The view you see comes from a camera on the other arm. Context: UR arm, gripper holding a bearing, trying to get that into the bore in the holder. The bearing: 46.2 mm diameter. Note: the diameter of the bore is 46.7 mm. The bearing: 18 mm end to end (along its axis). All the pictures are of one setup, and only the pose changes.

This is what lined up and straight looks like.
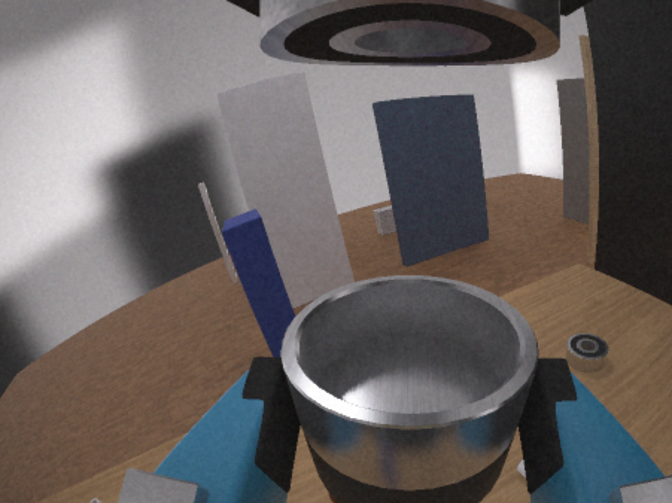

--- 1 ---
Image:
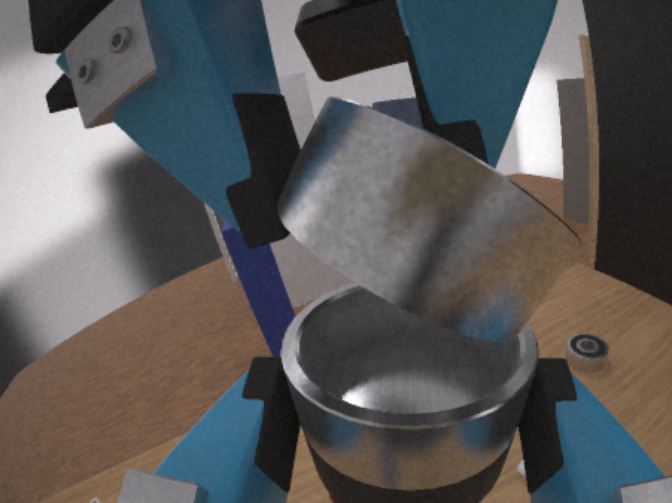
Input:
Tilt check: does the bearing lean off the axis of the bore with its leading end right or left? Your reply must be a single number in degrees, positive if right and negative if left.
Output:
-29
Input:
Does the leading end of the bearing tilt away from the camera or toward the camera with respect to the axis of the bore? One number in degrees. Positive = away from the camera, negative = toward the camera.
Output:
-5
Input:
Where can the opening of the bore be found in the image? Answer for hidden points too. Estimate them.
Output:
[409, 327]
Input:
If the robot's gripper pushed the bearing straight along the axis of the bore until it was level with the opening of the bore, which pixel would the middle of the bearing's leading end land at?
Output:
[406, 340]

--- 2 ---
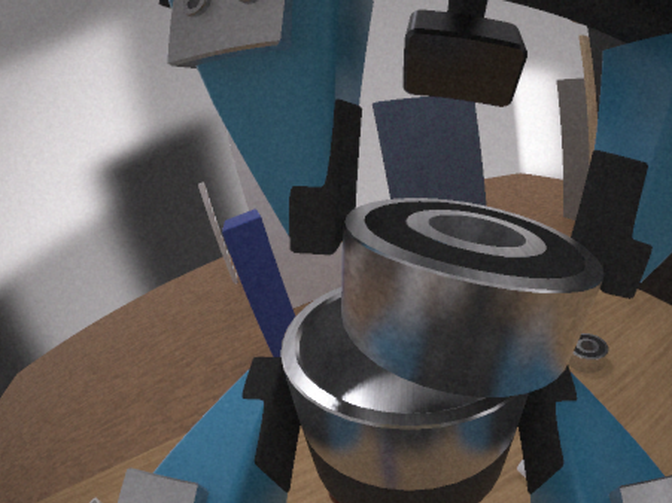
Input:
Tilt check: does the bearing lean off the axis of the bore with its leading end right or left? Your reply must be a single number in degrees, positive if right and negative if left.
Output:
-6
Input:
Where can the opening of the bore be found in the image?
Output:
[409, 327]
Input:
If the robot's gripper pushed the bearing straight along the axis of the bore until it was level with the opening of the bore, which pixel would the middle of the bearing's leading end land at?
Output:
[458, 333]

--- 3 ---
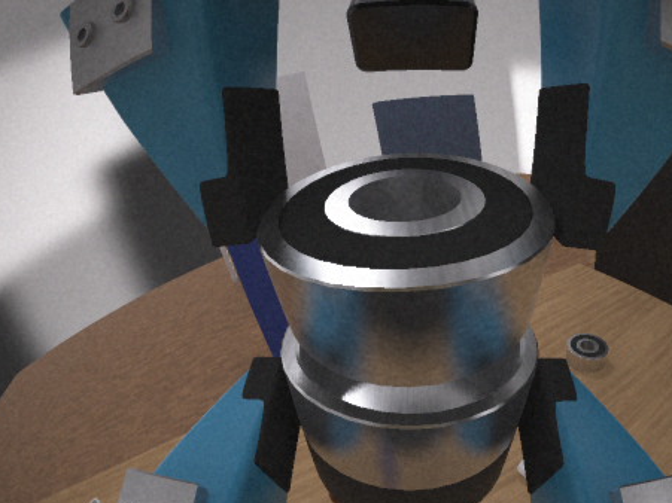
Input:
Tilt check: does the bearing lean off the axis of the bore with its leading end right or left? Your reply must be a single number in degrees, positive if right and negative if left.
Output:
2
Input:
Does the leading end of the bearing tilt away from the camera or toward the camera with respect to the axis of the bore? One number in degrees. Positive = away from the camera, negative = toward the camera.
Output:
13
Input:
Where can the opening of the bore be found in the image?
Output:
[409, 327]
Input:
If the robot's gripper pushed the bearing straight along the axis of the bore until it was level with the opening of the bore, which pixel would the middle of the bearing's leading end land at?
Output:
[409, 334]

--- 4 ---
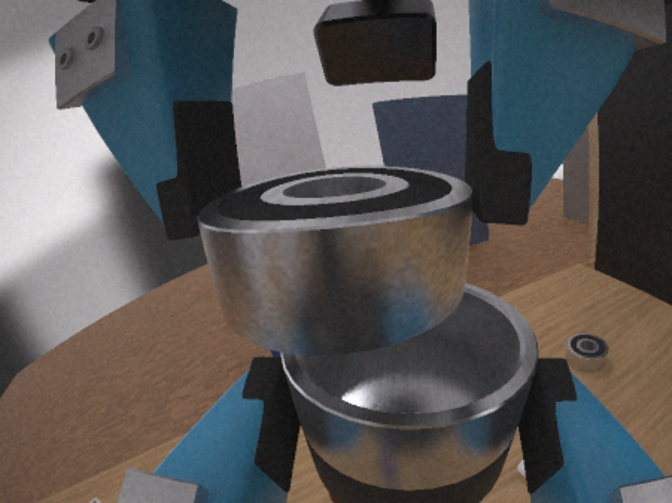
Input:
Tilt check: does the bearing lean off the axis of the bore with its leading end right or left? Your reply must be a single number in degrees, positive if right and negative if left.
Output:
-1
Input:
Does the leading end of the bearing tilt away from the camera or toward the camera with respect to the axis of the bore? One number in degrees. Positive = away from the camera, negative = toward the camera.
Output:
2
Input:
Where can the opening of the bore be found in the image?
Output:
[409, 327]
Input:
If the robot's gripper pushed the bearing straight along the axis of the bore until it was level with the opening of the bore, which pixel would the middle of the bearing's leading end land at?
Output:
[347, 331]

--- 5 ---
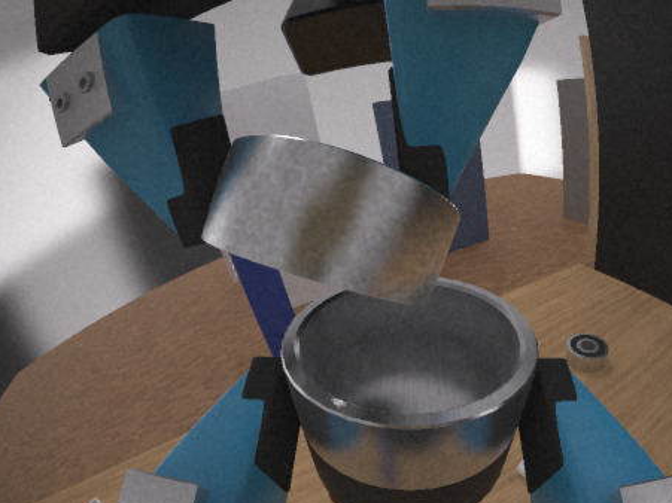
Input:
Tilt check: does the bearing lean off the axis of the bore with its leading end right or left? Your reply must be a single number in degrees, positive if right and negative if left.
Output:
-23
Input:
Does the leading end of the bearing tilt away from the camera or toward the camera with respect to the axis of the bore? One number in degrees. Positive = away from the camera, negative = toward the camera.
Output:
-19
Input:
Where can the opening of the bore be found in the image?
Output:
[409, 327]
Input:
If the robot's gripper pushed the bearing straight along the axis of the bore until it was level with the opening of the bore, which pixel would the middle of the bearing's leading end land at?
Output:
[325, 325]

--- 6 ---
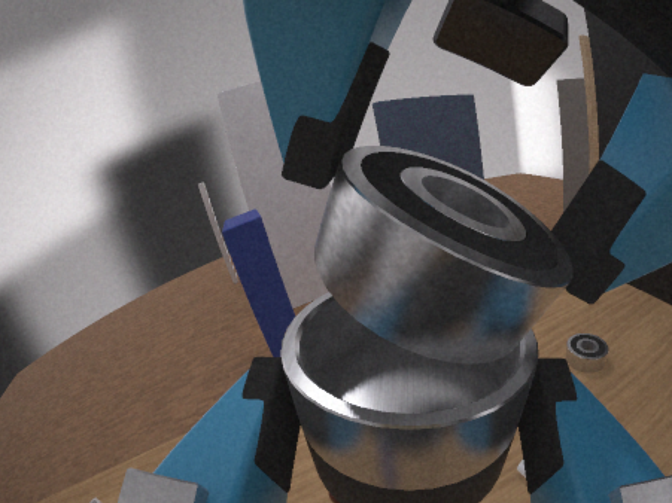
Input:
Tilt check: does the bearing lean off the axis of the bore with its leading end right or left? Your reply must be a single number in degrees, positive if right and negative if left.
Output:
-22
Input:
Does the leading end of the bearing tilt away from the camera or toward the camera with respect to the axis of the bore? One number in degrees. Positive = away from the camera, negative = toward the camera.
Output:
10
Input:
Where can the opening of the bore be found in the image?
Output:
[409, 327]
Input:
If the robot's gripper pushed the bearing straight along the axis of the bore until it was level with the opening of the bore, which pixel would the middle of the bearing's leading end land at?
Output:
[425, 317]

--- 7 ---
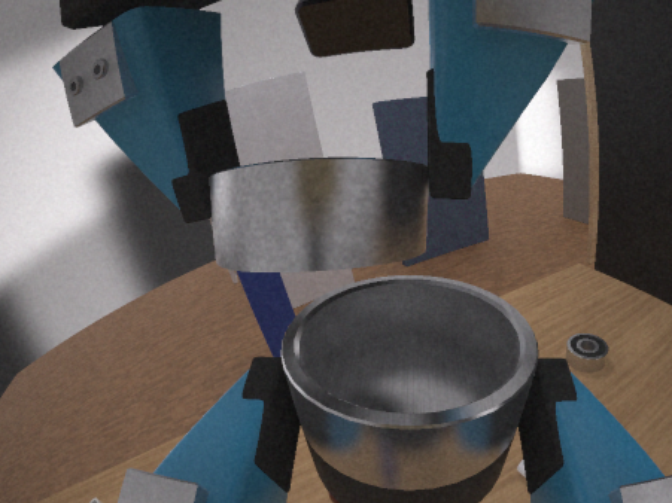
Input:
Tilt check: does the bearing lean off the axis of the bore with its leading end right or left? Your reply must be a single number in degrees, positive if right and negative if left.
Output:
-3
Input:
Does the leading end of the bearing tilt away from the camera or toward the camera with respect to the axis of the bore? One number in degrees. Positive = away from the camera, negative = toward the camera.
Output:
-10
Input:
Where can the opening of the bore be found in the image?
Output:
[409, 327]
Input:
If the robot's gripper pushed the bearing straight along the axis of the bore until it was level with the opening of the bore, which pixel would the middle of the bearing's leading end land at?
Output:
[327, 303]
